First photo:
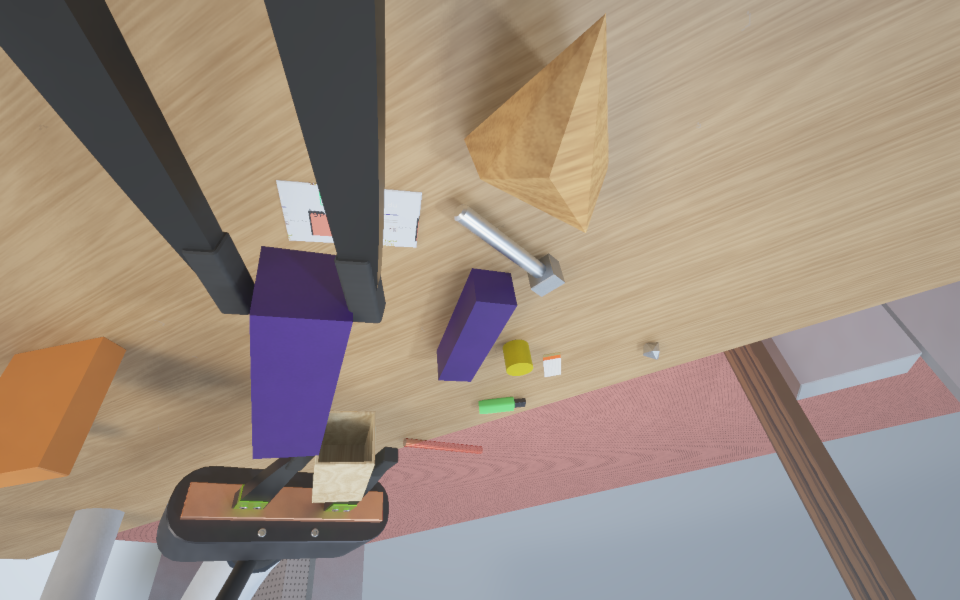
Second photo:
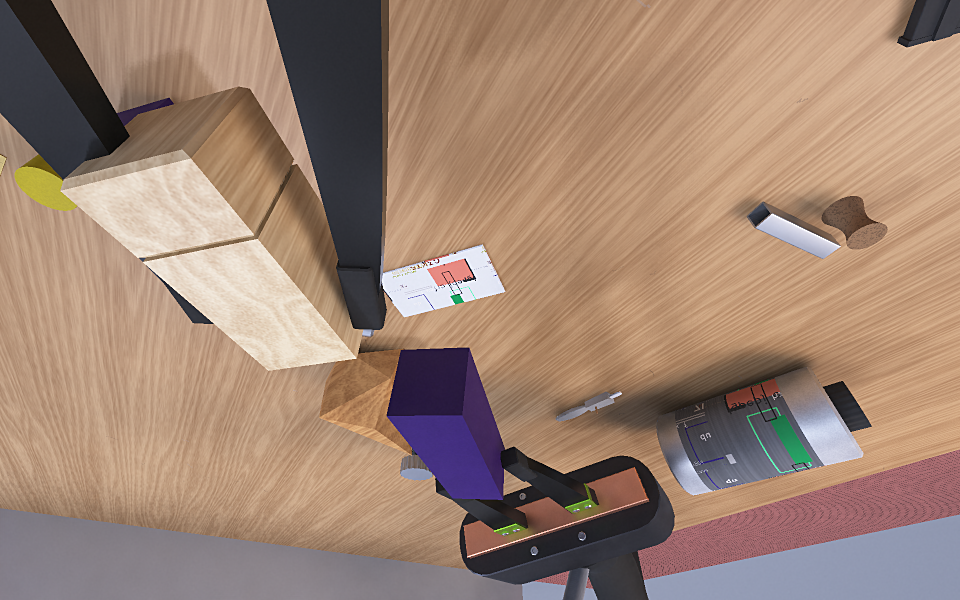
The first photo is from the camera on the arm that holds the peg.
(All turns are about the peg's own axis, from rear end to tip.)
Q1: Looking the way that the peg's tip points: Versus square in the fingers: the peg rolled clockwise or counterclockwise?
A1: Counterclockwise
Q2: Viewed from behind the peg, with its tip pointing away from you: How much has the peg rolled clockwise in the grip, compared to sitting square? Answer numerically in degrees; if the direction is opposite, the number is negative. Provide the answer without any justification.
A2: -14
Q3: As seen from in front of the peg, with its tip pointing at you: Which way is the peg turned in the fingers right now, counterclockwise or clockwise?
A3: Clockwise
